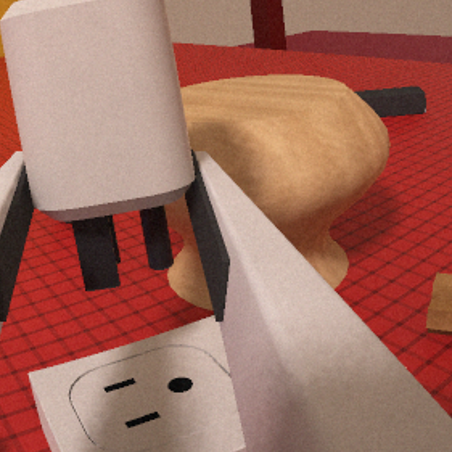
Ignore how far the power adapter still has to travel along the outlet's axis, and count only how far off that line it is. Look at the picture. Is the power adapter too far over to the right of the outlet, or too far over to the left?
left
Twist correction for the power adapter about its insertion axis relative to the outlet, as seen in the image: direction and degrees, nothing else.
counterclockwise 19.6°
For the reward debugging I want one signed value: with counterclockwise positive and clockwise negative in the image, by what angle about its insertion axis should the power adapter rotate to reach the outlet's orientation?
19.6°
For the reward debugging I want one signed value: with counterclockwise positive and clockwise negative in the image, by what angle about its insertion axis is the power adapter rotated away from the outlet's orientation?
-19.6°
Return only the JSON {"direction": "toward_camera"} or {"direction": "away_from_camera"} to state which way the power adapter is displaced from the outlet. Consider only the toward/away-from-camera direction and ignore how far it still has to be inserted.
{"direction": "away_from_camera"}
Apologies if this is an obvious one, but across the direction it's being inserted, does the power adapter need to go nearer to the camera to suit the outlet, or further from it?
nearer
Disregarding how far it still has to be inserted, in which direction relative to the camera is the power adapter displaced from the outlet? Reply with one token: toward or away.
away
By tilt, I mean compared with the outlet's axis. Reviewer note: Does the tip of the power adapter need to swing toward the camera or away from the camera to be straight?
The tip needs to swing 7.6° away from the camera.
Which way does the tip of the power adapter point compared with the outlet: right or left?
Right
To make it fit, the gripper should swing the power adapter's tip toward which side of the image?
Left
